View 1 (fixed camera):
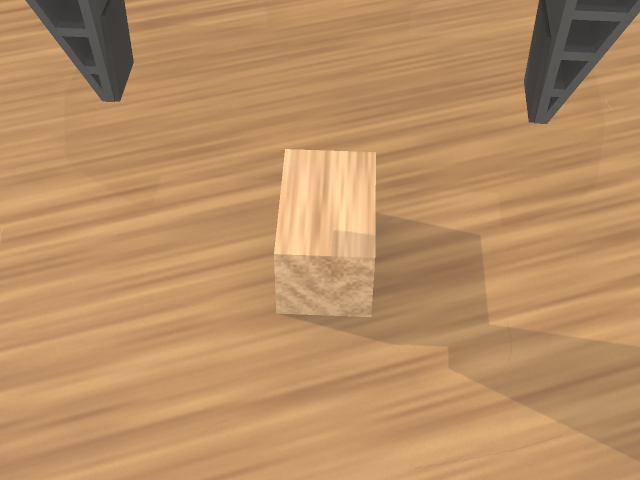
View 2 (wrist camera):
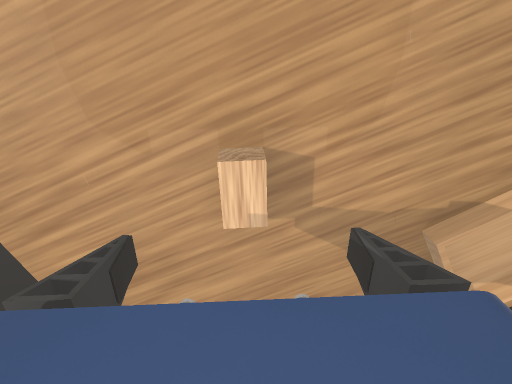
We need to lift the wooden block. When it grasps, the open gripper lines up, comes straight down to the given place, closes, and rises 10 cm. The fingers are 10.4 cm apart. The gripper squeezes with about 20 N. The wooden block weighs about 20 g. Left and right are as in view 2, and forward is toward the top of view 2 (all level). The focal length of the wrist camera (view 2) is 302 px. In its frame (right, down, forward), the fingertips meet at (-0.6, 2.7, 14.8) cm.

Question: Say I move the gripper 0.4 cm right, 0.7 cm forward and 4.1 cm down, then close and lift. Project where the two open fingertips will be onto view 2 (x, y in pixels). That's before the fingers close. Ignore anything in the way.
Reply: (161, 197) and (334, 193)

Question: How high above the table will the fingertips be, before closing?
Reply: 2.9 cm

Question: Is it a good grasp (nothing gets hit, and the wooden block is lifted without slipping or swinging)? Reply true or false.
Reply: false

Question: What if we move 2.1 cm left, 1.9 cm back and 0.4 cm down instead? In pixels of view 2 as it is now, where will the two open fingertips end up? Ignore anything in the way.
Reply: (102, 277) and (302, 269)

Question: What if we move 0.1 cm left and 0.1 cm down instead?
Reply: (133, 248) and (345, 240)
